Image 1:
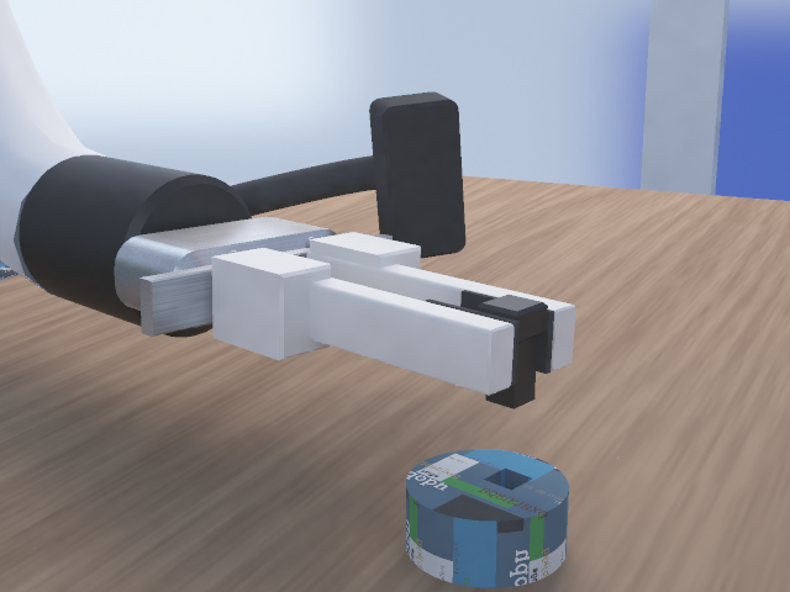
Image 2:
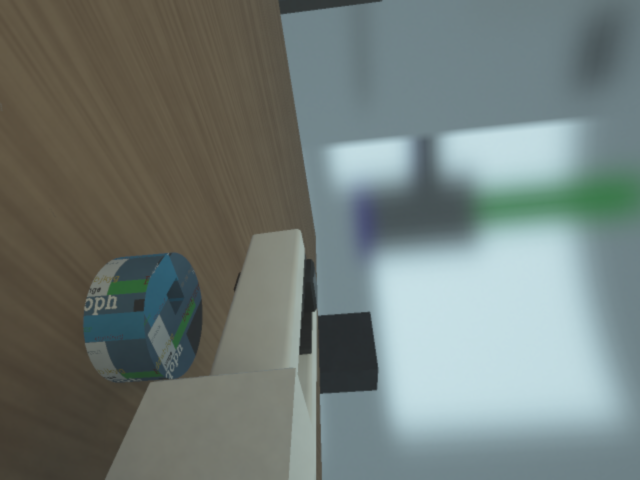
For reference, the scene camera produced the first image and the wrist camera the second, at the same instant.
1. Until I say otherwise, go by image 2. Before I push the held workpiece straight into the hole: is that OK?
Yes. It's lined up and straight, so slide it straight in.
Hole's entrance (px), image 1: (508, 478)
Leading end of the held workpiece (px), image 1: (510, 399)
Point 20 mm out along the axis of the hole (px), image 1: (509, 413)
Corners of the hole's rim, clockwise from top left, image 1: (483, 479), (505, 468), (533, 478), (511, 490)
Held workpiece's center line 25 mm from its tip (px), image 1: (512, 314)
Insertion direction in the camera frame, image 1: [0.01, 0.96, 0.27]
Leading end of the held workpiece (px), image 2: (239, 290)
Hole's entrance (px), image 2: (175, 296)
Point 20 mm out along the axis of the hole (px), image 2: (228, 291)
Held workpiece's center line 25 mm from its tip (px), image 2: (306, 285)
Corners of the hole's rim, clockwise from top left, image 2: (176, 277), (184, 297), (175, 315), (166, 294)
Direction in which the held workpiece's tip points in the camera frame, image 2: [-0.99, 0.09, 0.06]
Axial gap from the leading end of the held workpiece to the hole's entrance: 24.1 mm
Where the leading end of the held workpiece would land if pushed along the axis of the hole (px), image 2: (175, 296)
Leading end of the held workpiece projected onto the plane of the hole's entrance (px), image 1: (508, 478)
